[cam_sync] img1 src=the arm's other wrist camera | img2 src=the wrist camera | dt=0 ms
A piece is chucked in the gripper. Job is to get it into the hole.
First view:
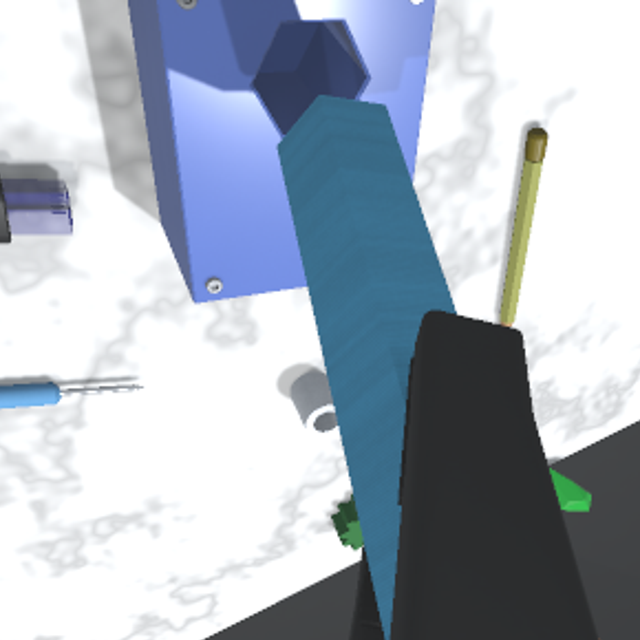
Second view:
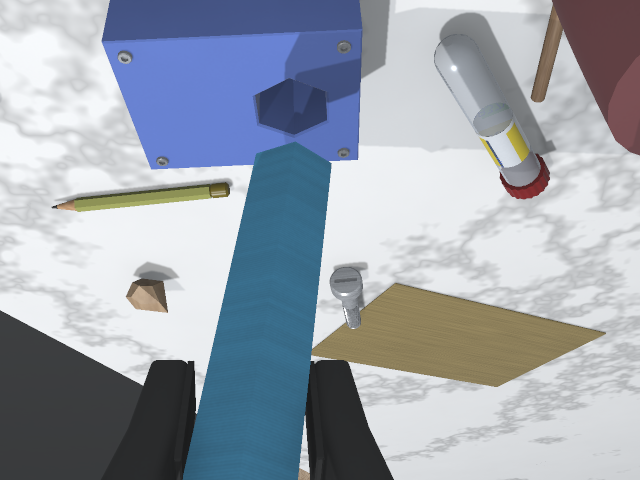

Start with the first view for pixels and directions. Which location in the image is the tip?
(341, 154)
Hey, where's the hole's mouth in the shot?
(312, 81)
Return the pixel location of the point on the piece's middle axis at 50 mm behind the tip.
(393, 337)
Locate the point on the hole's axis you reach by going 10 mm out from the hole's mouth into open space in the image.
(327, 102)
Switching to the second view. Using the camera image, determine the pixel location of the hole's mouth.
(291, 109)
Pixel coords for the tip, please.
(292, 174)
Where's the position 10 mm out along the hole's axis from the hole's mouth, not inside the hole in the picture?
(292, 132)
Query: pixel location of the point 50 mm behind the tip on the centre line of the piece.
(270, 308)
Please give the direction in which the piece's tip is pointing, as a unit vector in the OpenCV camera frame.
[0.08, -0.74, 0.67]
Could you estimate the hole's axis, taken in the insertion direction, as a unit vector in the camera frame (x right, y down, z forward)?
[-0.04, -0.84, 0.54]
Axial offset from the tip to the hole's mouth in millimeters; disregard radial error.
31.1 mm
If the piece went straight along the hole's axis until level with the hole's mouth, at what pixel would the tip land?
(291, 99)
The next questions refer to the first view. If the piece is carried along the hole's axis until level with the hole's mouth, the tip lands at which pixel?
(292, 82)
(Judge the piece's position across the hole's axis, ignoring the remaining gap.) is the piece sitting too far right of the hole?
no
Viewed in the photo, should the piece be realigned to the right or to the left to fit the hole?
Right
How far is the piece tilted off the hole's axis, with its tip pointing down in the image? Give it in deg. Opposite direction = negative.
-5
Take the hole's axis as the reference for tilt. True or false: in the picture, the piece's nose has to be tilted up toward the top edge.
False
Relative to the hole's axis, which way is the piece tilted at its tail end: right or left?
left
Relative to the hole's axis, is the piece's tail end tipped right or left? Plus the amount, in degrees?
left, 11°
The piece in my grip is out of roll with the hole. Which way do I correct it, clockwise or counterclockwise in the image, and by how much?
Counterclockwise, by 7°.
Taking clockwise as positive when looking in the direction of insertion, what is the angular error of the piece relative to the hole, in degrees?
7°
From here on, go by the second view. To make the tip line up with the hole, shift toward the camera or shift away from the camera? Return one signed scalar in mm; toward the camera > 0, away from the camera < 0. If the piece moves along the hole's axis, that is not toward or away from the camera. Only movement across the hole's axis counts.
-4.7
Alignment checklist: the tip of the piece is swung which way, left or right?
right
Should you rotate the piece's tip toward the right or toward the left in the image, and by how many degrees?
Toward the left, 7°
